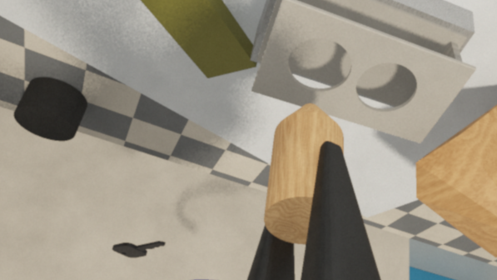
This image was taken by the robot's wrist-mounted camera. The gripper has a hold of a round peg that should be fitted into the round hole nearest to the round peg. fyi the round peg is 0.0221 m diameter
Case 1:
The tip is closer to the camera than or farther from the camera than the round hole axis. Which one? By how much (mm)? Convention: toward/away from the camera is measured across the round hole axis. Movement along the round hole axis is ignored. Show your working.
Tip at [310, 110], round hole at [319, 66]
Gap along the axis ≈ 18.6 mm
Pushed straight in, it lands at [312, 76]
Its miss has a component of 10.8 px farther from the camera
Scale that way ≈ 2.31 px/mm
Offset = 10.8 / 2.31 = 4.7 mm
=> 4.7 mm farther
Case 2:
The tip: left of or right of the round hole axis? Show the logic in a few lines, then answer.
Tip at [310, 110], round hole at [319, 66]
Gap along the axis ≈ 18.6 mm
Pushed straight in, it lands at [312, 76]
Its miss has a component of 6.9 px left
Scale that way ≈ 2.81 px/mm
Offset = 6.9 / 2.81 = 2.5 mm
=> Left
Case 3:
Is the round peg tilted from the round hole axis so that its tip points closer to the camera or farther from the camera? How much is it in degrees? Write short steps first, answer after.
If it were straight, the round peg would be seen about 41° from end-on
It's seen about 41° from end-on
Its tail end leans 41 - 41 = 0°
=> 0 degrees
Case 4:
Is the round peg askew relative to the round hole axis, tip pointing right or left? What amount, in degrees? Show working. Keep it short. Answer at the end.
Tip at [310, 110]
30 mm back along its center line: [306, 177]
If it were straight, that would be at [306, 178]
The difference has a component of 0.1 px right
At about 3.39 px/mm, that's 0.1 / 3.39 = 0.0 mm
Its tail end leans asin(0.0 / 30) = 0° that way
=> 0 degrees
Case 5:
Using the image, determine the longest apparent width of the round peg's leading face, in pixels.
19
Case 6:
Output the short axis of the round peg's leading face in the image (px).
14
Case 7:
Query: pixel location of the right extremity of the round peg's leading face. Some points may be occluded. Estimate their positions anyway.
[319, 111]
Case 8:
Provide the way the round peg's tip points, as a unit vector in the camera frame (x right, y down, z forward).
[0.00, -0.76, 0.65]
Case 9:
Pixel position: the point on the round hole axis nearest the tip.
[318, 100]
